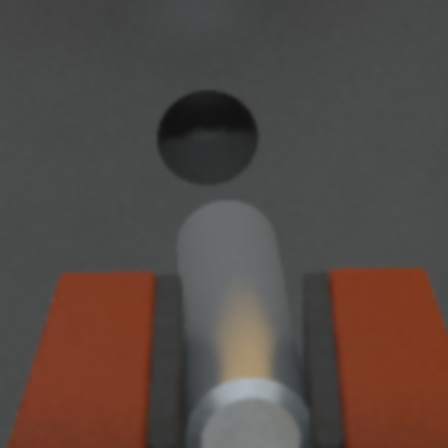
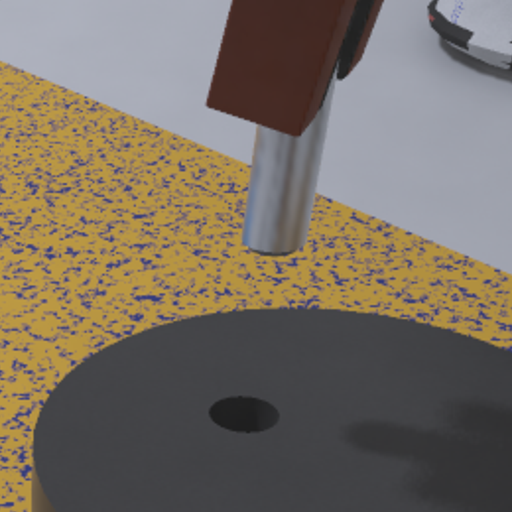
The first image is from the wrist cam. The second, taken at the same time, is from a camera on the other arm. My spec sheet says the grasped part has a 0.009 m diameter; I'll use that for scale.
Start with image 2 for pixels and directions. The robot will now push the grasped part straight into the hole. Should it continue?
Yes. It's lined up and straight, so guide it straight in.
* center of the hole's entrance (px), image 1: (207, 138)
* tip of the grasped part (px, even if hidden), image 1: (226, 242)
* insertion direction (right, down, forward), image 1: [-0.03, -0.33, 0.94]
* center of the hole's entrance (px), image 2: (244, 414)
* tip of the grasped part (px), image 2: (272, 245)
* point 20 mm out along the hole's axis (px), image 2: (263, 294)
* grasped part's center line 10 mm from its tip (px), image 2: (284, 174)
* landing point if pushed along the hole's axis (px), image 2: (245, 412)
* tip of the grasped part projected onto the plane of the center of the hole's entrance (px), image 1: (213, 138)
